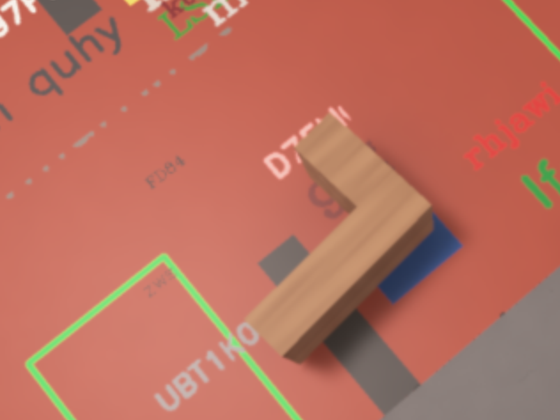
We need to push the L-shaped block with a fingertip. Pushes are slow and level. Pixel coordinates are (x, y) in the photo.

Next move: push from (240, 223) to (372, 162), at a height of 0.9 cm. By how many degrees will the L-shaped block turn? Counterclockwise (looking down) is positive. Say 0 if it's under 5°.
-40
